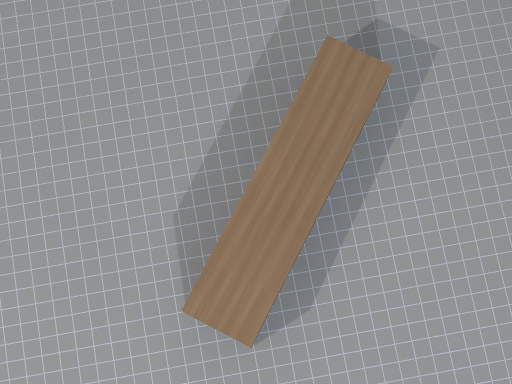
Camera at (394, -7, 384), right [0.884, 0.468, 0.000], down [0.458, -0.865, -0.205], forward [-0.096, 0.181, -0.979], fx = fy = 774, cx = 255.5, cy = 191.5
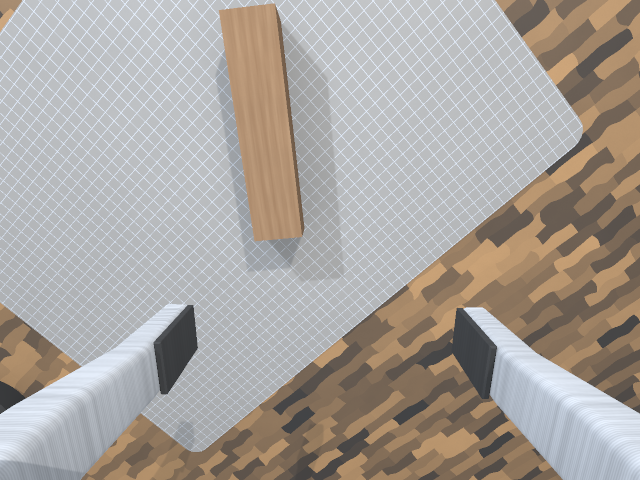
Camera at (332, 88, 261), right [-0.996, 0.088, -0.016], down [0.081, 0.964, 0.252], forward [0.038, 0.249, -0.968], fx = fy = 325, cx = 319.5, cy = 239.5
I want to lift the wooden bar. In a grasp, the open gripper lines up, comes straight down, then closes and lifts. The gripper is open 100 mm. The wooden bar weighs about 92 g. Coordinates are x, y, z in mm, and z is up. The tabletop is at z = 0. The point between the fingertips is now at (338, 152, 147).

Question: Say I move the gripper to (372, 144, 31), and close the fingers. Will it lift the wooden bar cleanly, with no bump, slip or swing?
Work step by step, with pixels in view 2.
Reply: Open fingertips: (208, 239) and (345, 240)
Their height above the table: 31 mm
Way in: clear.
Between the pads: nothing. They close 2 mm short of it.
Answer: No.
